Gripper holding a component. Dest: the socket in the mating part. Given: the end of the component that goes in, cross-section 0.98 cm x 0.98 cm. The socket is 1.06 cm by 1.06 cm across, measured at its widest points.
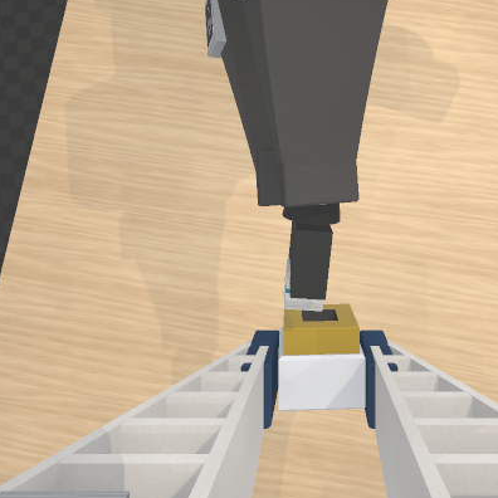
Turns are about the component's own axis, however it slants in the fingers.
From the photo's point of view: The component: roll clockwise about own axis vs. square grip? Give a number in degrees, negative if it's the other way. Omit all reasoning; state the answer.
14
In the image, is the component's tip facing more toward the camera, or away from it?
away
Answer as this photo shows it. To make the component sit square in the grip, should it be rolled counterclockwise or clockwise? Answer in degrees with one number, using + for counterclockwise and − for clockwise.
14
